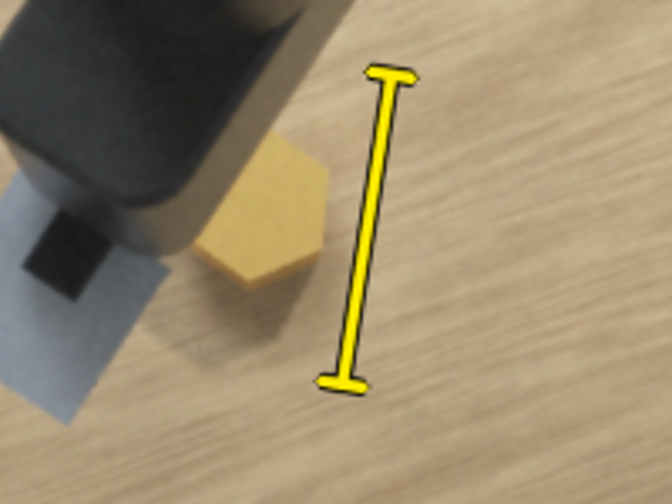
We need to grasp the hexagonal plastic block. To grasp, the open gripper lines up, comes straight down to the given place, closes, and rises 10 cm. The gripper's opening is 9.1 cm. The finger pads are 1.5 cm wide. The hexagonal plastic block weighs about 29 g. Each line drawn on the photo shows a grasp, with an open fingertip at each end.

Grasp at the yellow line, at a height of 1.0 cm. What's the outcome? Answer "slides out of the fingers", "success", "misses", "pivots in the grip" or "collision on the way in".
misses
